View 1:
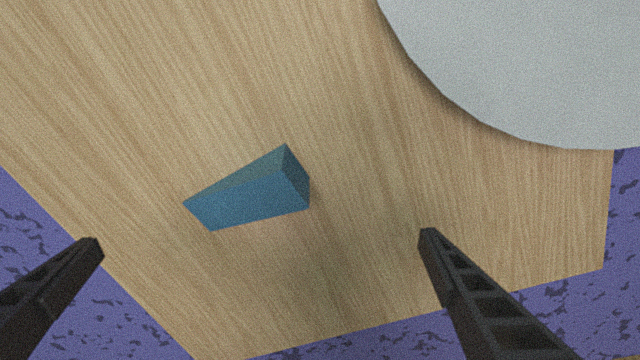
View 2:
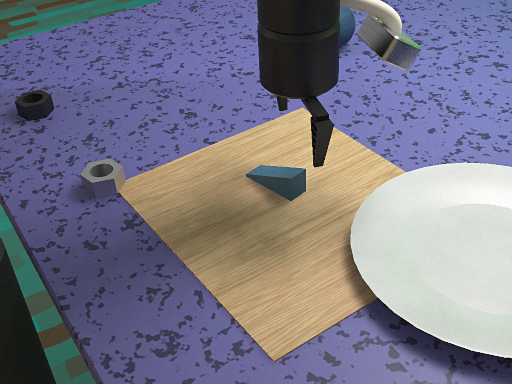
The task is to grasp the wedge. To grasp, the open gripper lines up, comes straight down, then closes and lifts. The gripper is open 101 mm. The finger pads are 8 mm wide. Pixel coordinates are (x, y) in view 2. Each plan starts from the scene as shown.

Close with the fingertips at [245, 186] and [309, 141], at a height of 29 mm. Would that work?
No.

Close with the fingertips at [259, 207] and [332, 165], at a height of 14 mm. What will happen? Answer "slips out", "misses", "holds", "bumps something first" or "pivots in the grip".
holds

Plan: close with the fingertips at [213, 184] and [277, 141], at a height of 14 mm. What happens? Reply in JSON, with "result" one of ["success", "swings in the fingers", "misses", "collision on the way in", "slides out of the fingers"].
{"result": "misses"}

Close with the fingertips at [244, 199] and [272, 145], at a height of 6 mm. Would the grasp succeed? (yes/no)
no

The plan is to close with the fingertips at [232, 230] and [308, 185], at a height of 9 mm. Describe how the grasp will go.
It slips out as the fingers close.

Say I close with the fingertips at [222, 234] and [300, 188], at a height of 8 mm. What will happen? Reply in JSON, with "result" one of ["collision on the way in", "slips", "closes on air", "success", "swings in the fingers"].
{"result": "collision on the way in"}

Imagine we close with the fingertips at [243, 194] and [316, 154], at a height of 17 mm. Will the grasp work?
Yes

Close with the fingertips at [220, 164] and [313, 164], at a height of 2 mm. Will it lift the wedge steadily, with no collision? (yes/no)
no
